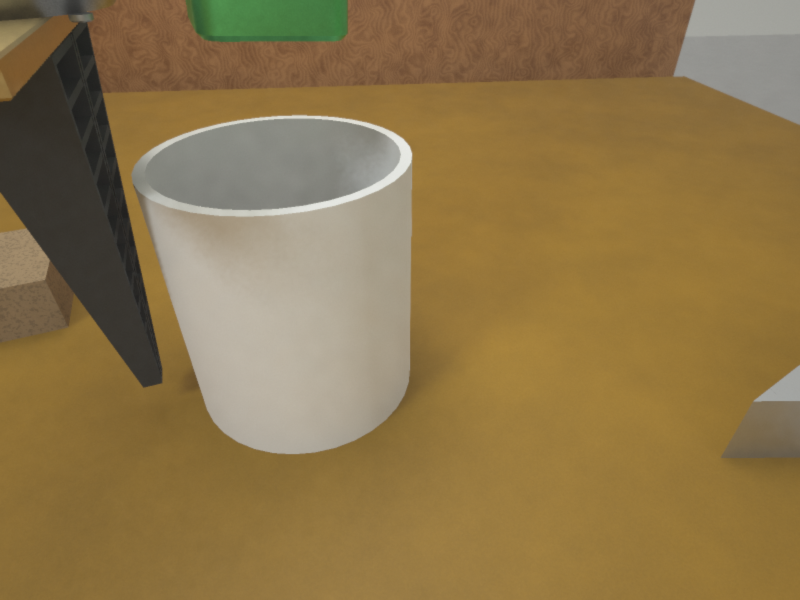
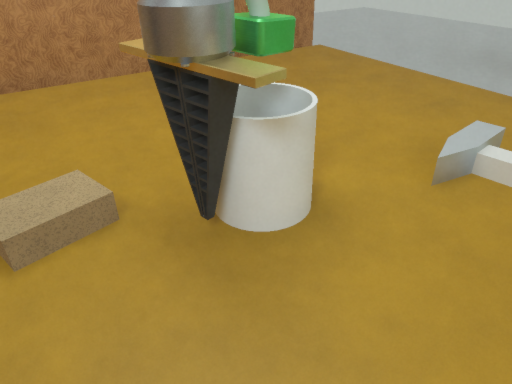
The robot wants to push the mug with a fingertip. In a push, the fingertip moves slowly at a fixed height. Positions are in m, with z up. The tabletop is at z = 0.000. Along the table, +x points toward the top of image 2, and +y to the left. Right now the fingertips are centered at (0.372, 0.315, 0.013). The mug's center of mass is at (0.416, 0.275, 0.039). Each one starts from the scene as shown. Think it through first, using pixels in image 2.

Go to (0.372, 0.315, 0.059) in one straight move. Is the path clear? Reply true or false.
Path of the gripper's tip: (207, 216) to (202, 163)
Height above the table: 0.013 m to 0.059 m
Nothing is in the way.
Answer: true

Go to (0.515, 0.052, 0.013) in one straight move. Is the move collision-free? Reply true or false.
Path of the gripper's tip: (207, 216) to (466, 135)
Height above the table: 0.013 m to 0.013 m
After 0.007 m, a finger hits the mug at (212, 110).
Answer: false

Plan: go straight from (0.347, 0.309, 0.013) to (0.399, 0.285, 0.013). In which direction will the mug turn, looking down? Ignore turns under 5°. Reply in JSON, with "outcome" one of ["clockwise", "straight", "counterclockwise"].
Center of mass: (258, 159)
Path: (212, 235) to (247, 196)
Looking along the push, its line passes 0.001 m left of the center of mass.
That leaves almost no lever to turn it.
Answer: {"outcome": "straight"}

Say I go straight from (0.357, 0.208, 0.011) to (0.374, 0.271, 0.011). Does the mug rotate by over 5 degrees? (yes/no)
Center of mass: (258, 159)
Path: (350, 227) to (264, 216)
Looking along the push, its line passes 0.039 m left of the center of mass.
Pushing on the left turns it clockwise.
Answer: yes

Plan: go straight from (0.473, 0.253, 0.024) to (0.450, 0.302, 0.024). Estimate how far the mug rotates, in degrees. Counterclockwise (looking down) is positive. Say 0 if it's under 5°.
Center of mass: (258, 159)
Path: (281, 146) to (229, 157)
Looking along the push, its line passes 0.042 m right of the center of mass.
Pushing on the right turns it counterclockwise.
Answer: 31

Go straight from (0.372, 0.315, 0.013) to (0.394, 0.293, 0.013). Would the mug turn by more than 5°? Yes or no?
Center of mass: (258, 159)
Path: (207, 216) to (236, 200)
Looking along the push, its line passes 0.002 m right of the center of mass.
That leaves almost no lever to turn it.
Answer: No
